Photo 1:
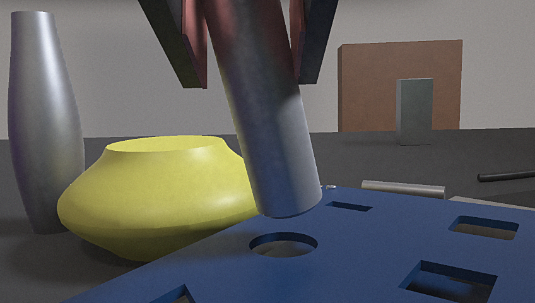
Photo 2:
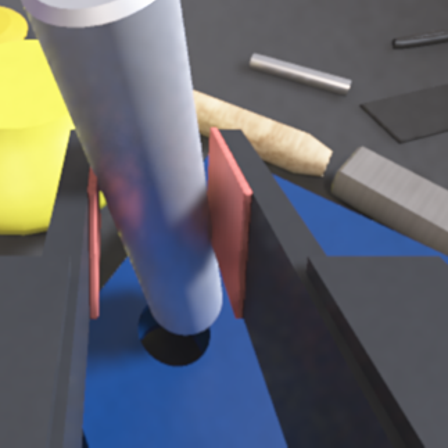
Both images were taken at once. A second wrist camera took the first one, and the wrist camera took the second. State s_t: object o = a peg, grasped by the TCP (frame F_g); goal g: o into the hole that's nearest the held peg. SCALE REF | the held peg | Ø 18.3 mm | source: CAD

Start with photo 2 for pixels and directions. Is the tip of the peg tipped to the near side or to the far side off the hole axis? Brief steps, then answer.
Tip at x=185, y=297
50 mm back along its center line: x=156, y=194
If it were straight, that would be at x=206, y=158
The difference has a component of 39.2 px to the near side
At about 3.99 px/mm, that's 39.2 / 3.99 = 9.8 mm
Its upper end leans asin(9.8 / 50) = 11° that way, so its tip points to the far side
Final answer: Far side
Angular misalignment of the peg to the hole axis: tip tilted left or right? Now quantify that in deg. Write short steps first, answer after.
Tip at x=185, y=297
50 mm back along its center line: x=156, y=194
If it were straight, that would be at x=206, y=158
The difference has a component of 43.1 px left
At about 5.38 px/mm, that's 43.1 / 5.38 = 8.0 mm
Its upper end leans asin(8.0 / 50) = 9° that way, so its tip points right
Final answer: 9° right
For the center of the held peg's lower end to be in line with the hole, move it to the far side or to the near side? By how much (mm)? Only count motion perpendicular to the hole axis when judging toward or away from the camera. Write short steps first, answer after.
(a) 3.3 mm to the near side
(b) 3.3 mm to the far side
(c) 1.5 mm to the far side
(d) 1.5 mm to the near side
Photo 2: tip at x=185, y=297, hole at x=174, y=328
Photo 1: tip at x=290, y=204, hole at x=283, y=243
Let g be the gap along the axis, d the offset away from photo 2's camera, and s the offset to the right in photo 2
s ≈ 1.6 mm
In photo 2 it looks 7.6 mm out along the axis: 0.46 g + 0.89 d - 0.01 s = 7.6
In photo 1 it looks 10.5 mm out along the axis: 0.93 g + 0.35 d - 0.08 s = 10.5
Solving: g = 10.2 mm, d = 3.3 mm
Final answer: a
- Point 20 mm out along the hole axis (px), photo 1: x=281, y=171
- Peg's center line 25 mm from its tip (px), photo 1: x=269, y=118
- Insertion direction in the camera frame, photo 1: [0.03, 0.99, 0.16]
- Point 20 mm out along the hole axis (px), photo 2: x=180, y=286
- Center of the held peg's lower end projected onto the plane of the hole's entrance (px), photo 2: x=181, y=318
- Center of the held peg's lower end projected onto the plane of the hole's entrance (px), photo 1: x=291, y=239
